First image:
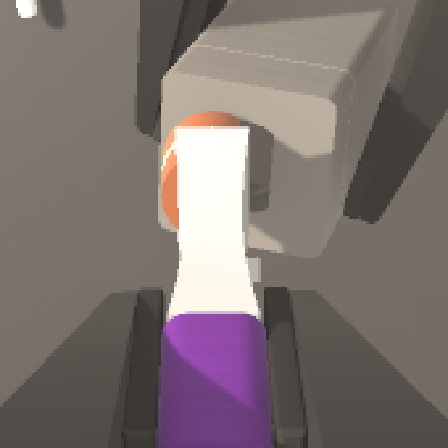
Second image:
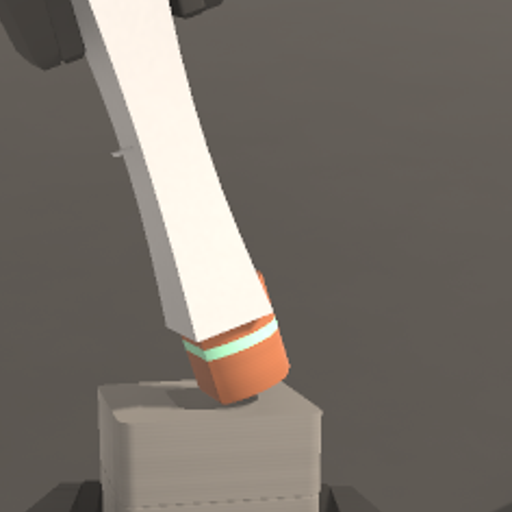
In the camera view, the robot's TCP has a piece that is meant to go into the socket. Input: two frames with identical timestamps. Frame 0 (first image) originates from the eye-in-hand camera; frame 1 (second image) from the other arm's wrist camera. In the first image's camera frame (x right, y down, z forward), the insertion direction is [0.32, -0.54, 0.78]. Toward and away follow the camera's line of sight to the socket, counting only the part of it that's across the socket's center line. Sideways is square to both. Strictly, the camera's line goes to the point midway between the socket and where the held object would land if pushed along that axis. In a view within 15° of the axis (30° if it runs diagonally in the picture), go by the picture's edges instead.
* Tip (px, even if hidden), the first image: (212, 153)
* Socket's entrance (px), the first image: (243, 167)
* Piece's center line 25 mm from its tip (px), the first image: (213, 266)
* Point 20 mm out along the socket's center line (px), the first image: (188, 247)
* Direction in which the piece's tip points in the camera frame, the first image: [0.01, -0.59, 0.81]
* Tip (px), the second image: (238, 386)
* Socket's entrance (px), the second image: (203, 397)
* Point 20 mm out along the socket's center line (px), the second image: (202, 197)
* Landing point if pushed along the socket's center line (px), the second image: (238, 399)
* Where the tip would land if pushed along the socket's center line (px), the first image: (215, 149)
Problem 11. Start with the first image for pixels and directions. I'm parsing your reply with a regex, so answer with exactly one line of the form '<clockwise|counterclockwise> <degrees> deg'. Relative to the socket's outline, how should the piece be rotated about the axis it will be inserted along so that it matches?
clockwise 3 deg
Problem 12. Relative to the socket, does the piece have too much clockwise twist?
No.
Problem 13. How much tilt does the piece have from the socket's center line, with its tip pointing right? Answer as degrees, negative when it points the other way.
-16
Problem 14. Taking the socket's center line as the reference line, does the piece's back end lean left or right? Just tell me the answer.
Right
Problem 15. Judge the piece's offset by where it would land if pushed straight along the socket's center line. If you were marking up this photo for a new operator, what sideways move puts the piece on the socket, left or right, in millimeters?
Right, 4 mm
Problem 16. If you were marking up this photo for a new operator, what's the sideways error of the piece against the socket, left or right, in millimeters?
Left, 4 mm
